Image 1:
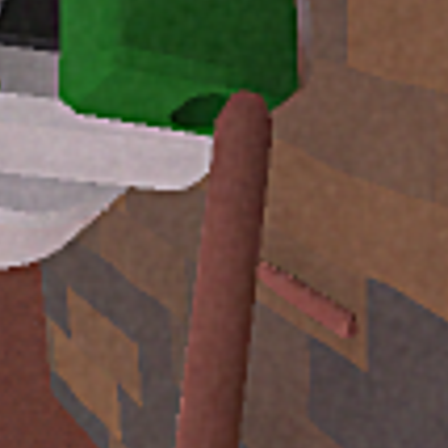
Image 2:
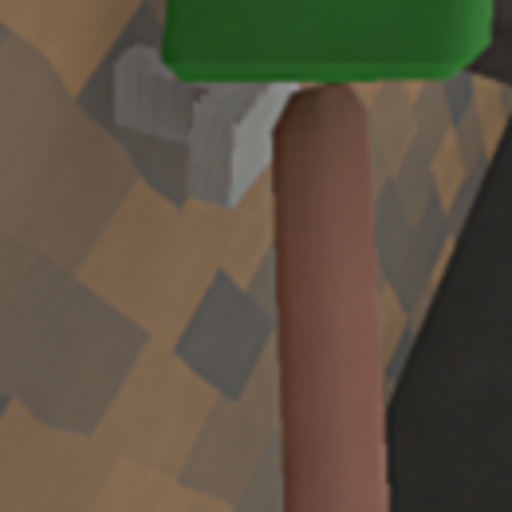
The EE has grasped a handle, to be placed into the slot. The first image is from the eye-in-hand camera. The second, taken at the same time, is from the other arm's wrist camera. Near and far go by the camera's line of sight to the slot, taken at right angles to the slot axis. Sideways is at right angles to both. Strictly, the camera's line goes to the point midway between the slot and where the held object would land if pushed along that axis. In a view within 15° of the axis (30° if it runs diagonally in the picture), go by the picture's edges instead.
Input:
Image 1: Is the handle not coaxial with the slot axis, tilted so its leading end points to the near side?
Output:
No
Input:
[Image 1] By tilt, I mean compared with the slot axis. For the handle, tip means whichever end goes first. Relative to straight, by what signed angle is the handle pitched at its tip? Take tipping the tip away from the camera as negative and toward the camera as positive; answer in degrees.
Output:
-3°
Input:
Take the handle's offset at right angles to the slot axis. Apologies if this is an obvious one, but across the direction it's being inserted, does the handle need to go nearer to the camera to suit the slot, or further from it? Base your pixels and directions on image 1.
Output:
further
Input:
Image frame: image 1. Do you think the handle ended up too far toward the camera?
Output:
Yes
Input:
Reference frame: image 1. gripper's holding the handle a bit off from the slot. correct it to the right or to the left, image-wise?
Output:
to the left
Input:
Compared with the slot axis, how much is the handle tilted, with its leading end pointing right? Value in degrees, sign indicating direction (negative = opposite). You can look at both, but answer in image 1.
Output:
7
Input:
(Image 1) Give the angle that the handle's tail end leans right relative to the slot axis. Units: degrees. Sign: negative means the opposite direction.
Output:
-7
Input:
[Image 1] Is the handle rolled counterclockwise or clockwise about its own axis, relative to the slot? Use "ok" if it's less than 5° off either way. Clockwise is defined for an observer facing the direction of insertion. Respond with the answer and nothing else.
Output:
Counterclockwise
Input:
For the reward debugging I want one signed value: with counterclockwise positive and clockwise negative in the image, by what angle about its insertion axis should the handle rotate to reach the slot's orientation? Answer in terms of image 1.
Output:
-22°
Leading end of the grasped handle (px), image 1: (246,103)
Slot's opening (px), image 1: (207,112)
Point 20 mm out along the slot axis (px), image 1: (208,245)
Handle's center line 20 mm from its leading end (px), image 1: (230,241)
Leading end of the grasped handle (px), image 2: (319,87)
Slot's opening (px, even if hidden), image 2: (289,71)
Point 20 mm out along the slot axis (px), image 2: (270,268)
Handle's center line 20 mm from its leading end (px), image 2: (327,265)
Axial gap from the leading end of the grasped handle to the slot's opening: 3 mm
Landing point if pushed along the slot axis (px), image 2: (322,58)
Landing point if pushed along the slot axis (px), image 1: (245,81)
